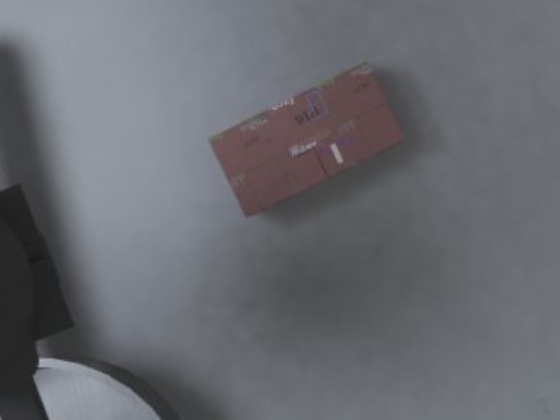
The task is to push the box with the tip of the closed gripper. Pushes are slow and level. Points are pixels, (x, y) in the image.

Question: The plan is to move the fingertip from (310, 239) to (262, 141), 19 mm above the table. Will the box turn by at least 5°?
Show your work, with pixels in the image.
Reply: In the image, it goes mostly up.
The center of mass is at (309, 140).
The push's line passes left of the center of mass.
Pushing up, left of the center of mass, turns it clockwise.
Answer: Yes.
